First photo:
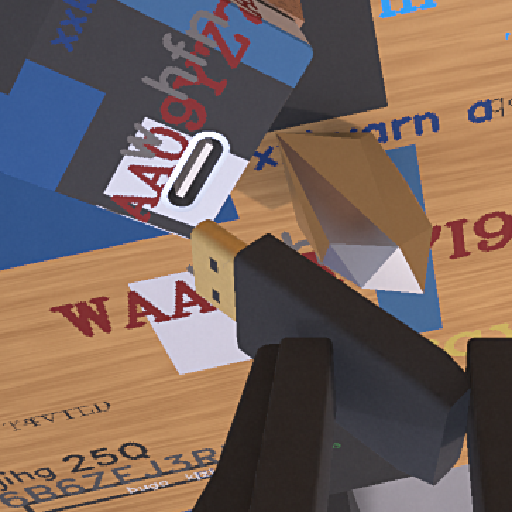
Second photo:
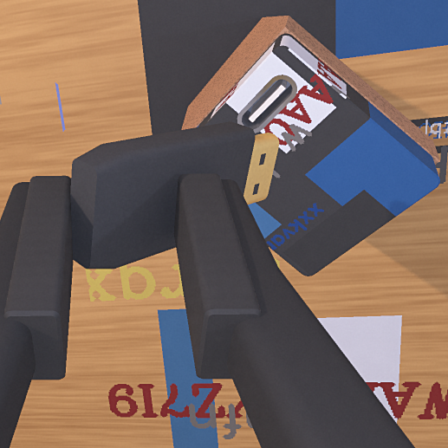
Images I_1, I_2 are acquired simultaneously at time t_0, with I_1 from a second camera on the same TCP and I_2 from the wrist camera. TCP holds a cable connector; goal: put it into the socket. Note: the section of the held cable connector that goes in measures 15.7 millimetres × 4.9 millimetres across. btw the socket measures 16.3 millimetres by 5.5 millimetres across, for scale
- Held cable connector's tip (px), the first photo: (203, 256)
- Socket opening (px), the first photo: (195, 172)
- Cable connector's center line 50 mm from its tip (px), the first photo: (442, 427)
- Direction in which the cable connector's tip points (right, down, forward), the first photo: [-0.77, -0.49, 0.41]
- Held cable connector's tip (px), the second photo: (264, 166)
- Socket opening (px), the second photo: (266, 105)
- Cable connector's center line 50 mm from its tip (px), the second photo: (91, 212)
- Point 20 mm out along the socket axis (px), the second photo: (258, 132)
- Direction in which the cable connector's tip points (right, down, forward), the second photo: [0.78, -0.23, 0.58]
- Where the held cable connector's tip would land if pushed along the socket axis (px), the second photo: (276, 116)
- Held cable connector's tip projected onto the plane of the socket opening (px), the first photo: (176, 162)
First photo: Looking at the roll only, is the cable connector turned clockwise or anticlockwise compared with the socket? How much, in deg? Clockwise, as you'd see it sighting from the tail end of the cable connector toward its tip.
Anticlockwise, 35 deg
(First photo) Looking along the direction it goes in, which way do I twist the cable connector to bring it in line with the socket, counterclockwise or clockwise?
Twist it 35° clockwise.
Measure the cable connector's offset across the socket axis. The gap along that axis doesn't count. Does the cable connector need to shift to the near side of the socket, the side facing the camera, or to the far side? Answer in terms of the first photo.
far
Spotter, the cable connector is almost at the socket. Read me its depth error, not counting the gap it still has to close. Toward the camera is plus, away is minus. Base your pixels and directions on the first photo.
+3.3 mm
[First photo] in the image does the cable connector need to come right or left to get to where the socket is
right
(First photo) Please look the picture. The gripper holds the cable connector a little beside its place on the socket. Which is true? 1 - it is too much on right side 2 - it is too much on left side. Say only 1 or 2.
2
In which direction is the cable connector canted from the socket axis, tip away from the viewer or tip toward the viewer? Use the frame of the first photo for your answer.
Toward
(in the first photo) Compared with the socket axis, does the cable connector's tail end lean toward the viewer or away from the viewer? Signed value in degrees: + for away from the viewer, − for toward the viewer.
+13
